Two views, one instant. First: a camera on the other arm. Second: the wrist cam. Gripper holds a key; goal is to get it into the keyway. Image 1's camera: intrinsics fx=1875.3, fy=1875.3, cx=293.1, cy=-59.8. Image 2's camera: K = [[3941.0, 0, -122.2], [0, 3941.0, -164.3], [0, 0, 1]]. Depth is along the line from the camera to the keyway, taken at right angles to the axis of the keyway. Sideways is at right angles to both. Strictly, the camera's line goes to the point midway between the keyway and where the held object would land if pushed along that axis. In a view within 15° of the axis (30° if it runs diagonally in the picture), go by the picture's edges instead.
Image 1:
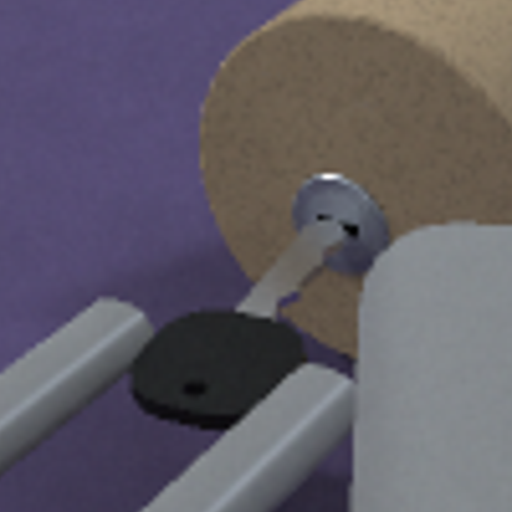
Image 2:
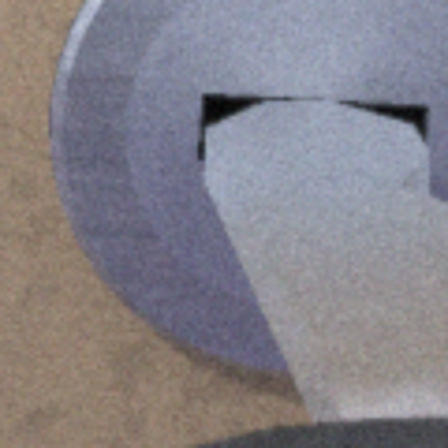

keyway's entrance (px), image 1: [338, 226]
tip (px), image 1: [334, 224]
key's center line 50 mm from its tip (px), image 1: [196, 394]
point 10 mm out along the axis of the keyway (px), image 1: [308, 253]
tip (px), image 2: [296, 125]
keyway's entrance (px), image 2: [312, 132]
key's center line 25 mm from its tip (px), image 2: [439, 390]
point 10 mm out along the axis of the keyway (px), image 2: [338, 213]
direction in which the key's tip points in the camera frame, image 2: [-0.07, -0.25, 0.97]
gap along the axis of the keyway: 0.3 mm
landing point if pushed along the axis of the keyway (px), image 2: [295, 123]
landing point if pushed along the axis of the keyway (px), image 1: [334, 223]

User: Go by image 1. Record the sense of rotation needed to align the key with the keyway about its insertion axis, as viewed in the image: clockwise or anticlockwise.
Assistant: clockwise

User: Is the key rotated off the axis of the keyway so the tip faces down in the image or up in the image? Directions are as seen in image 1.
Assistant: up

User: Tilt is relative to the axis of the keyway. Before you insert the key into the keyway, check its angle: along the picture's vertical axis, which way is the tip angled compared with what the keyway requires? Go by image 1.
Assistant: Up

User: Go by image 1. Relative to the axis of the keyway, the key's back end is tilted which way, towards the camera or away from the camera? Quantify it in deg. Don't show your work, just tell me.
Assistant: towards, 1.3 degrees

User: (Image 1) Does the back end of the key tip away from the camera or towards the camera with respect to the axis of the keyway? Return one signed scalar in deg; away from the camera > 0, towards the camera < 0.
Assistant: -1.3

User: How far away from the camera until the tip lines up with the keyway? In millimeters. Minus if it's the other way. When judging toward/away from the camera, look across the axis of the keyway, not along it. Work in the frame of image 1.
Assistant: -0.2

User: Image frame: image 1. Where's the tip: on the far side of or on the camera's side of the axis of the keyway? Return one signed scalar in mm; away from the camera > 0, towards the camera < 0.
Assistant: +0.2

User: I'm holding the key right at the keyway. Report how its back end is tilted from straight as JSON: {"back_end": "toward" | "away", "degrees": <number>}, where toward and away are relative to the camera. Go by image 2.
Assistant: {"back_end": "away", "degrees": 4.4}

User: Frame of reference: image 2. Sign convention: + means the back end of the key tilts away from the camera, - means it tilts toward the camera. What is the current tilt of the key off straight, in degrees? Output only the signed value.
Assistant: +4.4
